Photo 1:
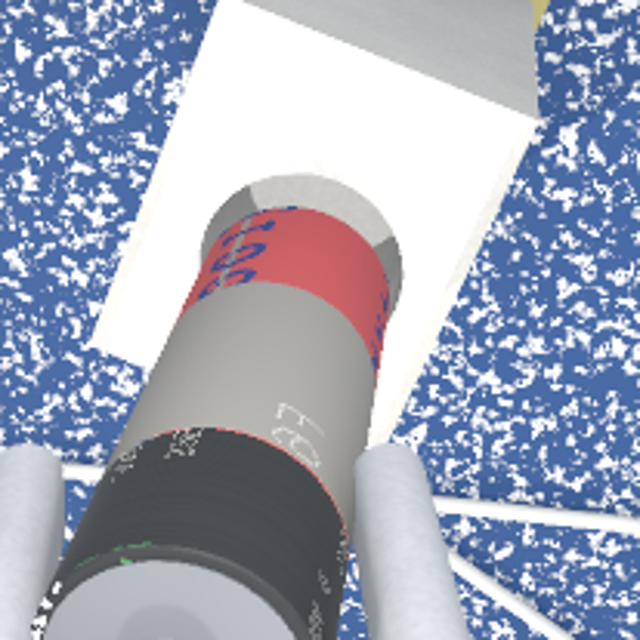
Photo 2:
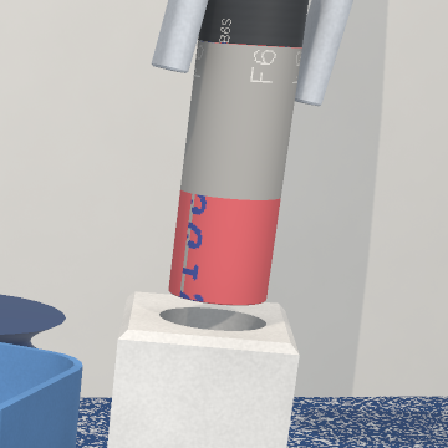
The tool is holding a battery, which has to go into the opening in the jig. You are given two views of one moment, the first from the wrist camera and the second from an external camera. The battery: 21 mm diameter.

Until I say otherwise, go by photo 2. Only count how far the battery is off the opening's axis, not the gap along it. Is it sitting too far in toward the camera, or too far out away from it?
Too far in toward the camera

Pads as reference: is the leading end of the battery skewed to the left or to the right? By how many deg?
10° right

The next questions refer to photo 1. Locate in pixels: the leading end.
[293, 295]

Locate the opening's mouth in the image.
[299, 270]

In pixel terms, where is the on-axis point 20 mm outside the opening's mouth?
[275, 341]

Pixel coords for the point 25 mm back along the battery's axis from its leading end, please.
[262, 395]

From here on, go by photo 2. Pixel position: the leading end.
[217, 296]

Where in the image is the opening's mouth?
[212, 318]

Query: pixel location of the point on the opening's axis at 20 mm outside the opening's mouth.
[223, 227]

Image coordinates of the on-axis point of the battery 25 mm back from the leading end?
[232, 179]

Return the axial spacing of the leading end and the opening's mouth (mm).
5

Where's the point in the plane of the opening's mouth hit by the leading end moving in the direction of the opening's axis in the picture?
[214, 319]

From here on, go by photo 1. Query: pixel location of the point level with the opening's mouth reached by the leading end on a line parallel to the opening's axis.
[299, 278]
